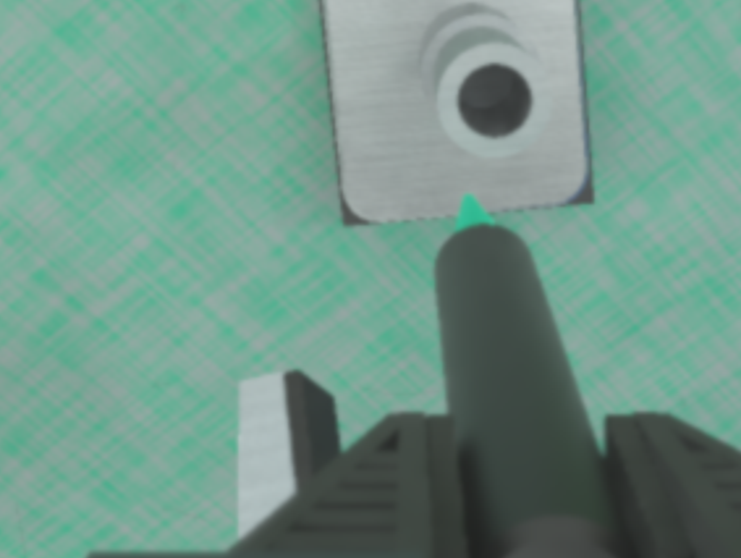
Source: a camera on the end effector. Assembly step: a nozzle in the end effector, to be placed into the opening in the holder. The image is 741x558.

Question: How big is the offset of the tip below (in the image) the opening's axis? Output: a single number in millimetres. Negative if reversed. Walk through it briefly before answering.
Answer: Tip at (468, 199), opening at (494, 100)
Gap along the axis ≈ 0.2 mm
Pushed straight in, it lands at (468, 198)
Its miss has a component of 98.0 px toward the bottom of the picture
Scale that way ≈ 6.85 px/mm
Offset = 98.0 / 6.85 = 14.3 mm
=> +14.3
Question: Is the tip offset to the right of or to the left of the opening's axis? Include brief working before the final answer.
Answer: Tip at (468, 199), opening at (494, 100)
Gap along the axis ≈ 0.2 mm
Pushed straight in, it lands at (468, 198)
Its miss has a component of 25.5 px to the left
Scale that way ≈ 6.95 px/mm
Offset = 25.5 / 6.95 = 3.7 mm
=> Left
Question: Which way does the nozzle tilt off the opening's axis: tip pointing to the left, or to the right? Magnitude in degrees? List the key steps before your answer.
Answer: Tip at (468, 199)
50 mm back along its center line: (495, 324)
If it were straight, that would be at (490, 299)
The difference has a component of 5.3 px to the right
At about 9.5 px/mm, that's 5.3 / 9.5 = 0.6 mm
Its rear end leans asin(0.6 / 50) = 1° that way, so its tip points to the left
=> 1 degree left
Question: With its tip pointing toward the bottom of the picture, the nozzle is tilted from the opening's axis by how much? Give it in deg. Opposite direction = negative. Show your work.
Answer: Tip at (468, 199)
50 mm back along its center line: (495, 324)
If it were straight, that would be at (490, 299)
The difference has a component of 25.1 px toward the bottom of the picture
At about 9.17 px/mm, that's 25.1 / 9.17 = 2.7 mm
Its rear end leans asin(2.7 / 50) = 3° that way, so its tip points toward the top of the picture
=> -3
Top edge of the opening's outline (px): (495, 63)
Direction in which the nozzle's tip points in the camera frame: [-0.01, -0.21, 0.98]
